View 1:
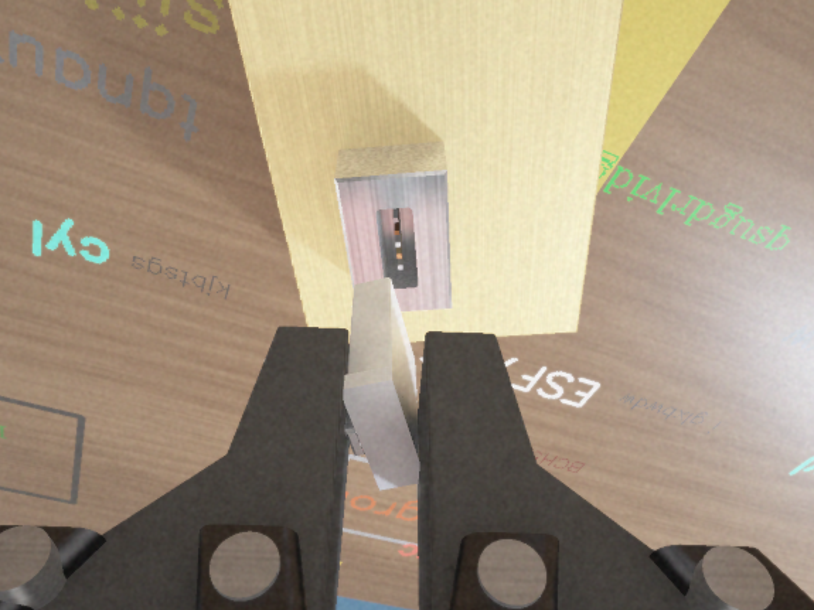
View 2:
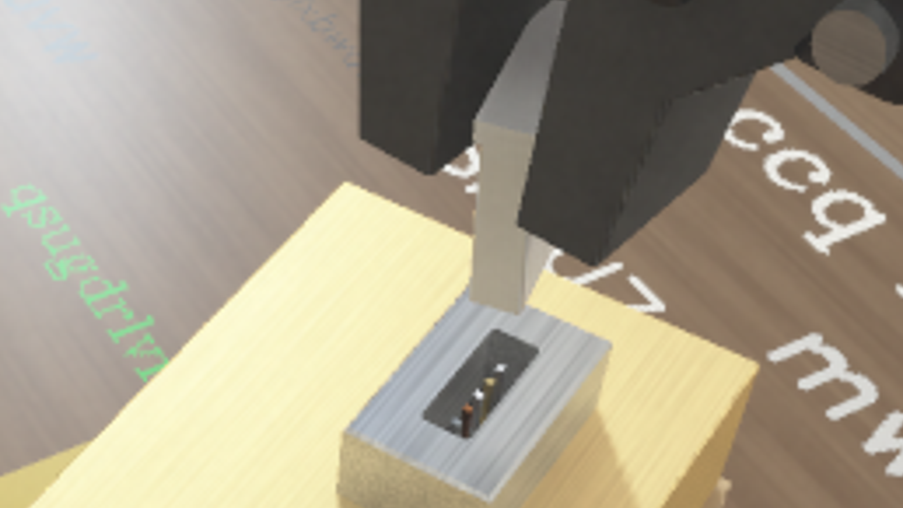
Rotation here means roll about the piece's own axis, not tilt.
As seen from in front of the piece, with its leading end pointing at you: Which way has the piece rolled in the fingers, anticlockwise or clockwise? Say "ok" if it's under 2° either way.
Clockwise
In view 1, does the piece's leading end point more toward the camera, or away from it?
Away
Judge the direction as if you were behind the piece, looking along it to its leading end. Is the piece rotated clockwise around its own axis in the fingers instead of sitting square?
No
